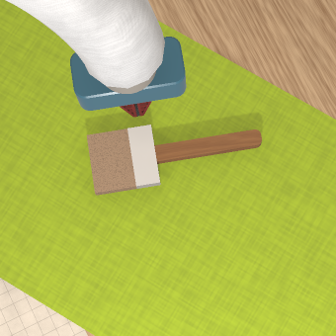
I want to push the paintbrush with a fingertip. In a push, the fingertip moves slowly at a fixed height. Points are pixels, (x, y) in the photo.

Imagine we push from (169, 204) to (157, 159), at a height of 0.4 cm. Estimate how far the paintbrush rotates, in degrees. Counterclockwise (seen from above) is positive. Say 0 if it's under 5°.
0
